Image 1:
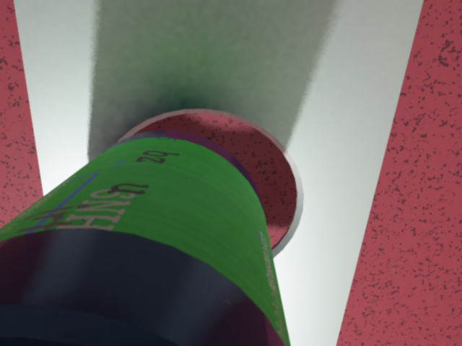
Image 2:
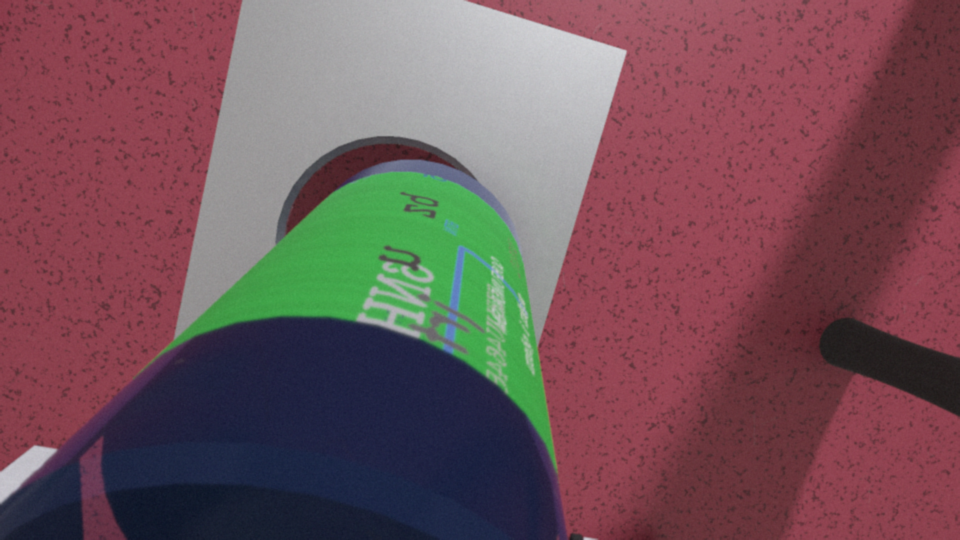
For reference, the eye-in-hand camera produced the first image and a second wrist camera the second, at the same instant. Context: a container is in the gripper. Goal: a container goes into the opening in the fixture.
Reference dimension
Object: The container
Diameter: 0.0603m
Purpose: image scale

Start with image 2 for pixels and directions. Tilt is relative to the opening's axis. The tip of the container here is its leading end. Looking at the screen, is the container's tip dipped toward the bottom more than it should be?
No
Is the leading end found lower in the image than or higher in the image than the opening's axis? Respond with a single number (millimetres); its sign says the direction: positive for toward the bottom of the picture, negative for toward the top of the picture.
2.2
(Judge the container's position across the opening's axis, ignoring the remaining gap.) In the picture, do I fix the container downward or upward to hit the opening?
Fix it upward in the picture.
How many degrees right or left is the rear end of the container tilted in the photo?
3° left.
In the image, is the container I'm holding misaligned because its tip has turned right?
Yes
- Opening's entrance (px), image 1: [201, 204]
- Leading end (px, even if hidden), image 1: [169, 222]
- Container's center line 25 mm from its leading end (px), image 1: [157, 254]
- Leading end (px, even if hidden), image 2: [417, 263]
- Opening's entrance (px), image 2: [390, 251]
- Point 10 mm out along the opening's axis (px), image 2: [385, 255]
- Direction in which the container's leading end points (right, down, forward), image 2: [0.02, -0.40, 0.91]
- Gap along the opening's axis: 10.8 mm
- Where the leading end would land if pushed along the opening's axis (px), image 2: [420, 258]
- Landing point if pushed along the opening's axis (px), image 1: [173, 203]
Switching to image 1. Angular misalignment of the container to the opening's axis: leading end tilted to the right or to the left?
Right
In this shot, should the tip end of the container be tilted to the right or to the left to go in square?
It should be tilted to the left.
